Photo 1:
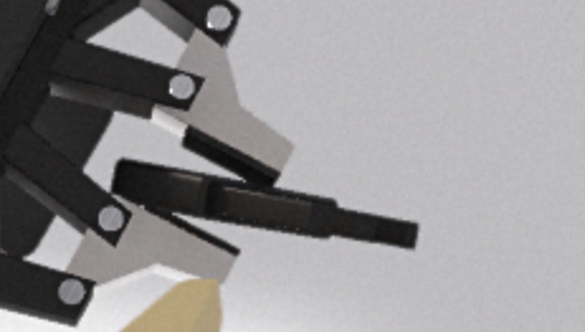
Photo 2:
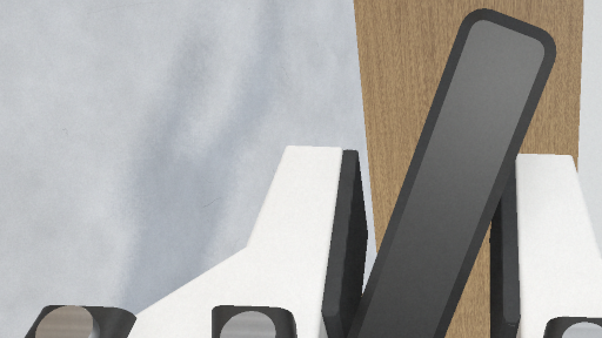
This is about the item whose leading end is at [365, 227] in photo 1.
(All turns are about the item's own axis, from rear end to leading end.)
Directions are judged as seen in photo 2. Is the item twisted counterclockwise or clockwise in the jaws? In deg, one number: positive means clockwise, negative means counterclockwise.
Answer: 18.6

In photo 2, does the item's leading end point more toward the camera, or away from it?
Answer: away
